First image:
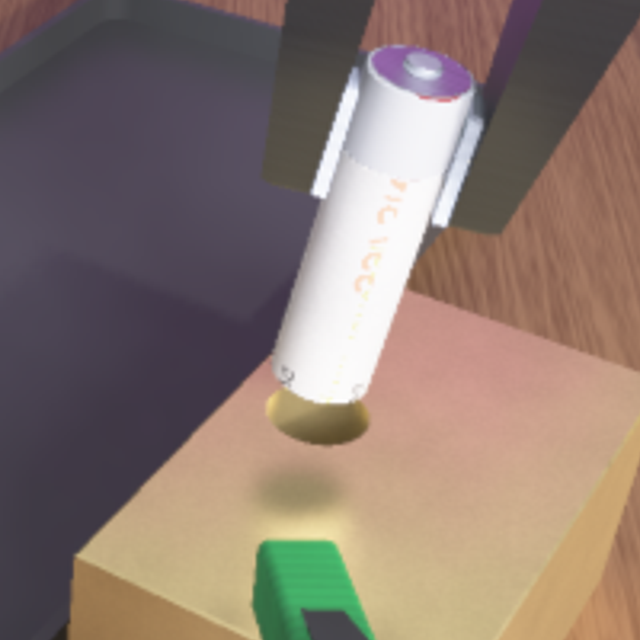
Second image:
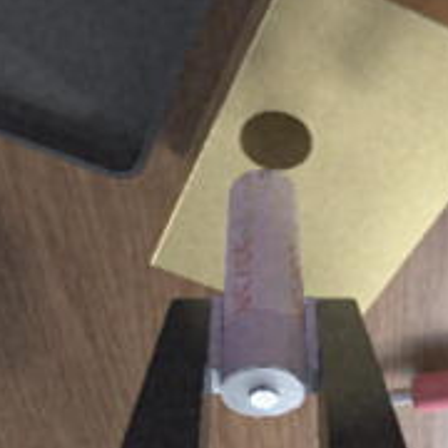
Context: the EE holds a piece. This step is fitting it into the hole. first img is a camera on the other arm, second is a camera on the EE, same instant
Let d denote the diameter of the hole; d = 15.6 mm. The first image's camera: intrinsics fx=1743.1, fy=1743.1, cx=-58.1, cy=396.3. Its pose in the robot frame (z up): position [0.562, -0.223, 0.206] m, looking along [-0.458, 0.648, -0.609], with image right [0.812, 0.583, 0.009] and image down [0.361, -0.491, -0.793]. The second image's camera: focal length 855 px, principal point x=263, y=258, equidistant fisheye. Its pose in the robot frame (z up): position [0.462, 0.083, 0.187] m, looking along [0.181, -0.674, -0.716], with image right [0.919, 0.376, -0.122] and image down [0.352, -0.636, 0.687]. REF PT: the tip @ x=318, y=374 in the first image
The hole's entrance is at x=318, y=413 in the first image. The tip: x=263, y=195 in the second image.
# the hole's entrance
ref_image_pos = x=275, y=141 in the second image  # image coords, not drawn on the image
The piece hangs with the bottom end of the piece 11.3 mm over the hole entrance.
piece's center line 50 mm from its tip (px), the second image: x=263, y=393
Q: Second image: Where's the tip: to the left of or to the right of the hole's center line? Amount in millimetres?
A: left, 0.3 mm
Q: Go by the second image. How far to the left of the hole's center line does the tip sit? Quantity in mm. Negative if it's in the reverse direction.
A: +0.3
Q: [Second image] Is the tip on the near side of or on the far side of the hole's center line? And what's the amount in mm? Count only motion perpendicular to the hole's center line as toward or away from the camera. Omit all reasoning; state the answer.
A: far side, 5.7 mm
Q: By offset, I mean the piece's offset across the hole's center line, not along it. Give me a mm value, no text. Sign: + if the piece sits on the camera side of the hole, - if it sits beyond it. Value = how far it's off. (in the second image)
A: -5.7
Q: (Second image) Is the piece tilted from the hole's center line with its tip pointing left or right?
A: left
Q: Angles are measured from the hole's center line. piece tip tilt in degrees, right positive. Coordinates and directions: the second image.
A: -7
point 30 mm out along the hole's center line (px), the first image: x=347, y=246
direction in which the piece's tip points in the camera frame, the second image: [0.00, -0.69, 0.72]
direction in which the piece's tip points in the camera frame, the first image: [-0.13, 0.77, 0.63]
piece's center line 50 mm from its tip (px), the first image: x=421, y=70
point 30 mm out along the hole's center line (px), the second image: x=257, y=237
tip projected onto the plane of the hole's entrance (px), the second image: x=270, y=162
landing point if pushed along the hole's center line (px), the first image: x=308, y=434
